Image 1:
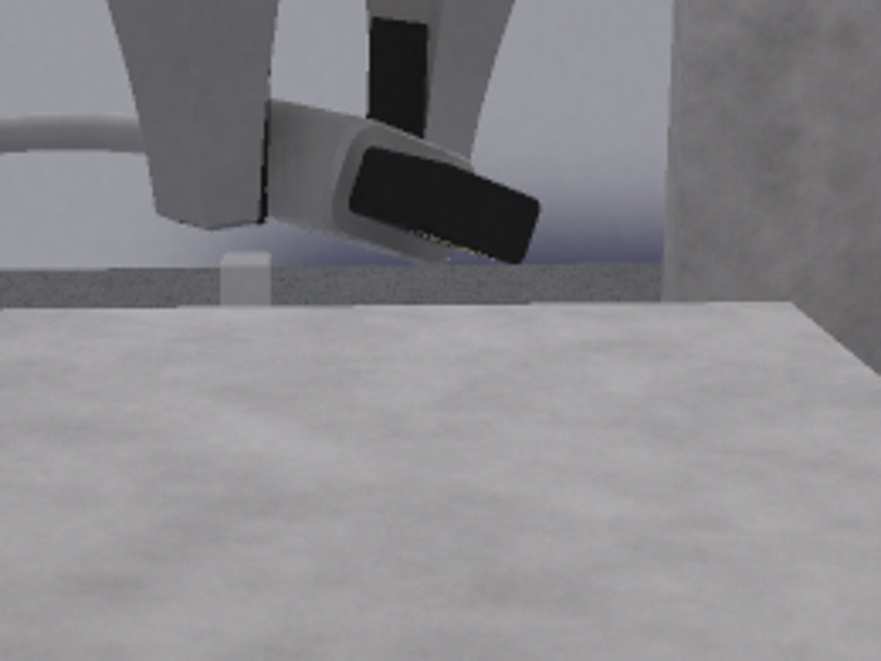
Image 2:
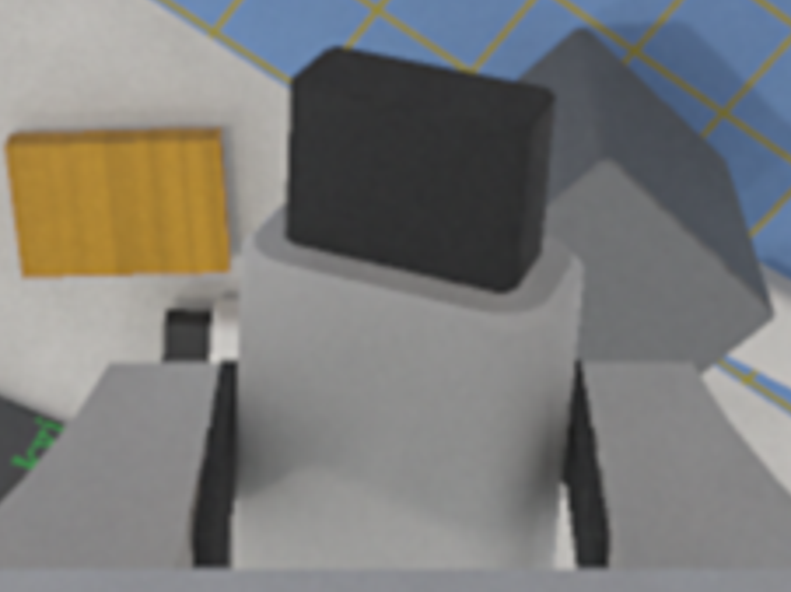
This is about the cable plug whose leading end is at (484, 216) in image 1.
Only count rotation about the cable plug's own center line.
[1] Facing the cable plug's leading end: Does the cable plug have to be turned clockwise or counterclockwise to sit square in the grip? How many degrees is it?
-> counterclockwise, 21 degrees
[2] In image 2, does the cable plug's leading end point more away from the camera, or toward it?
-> toward
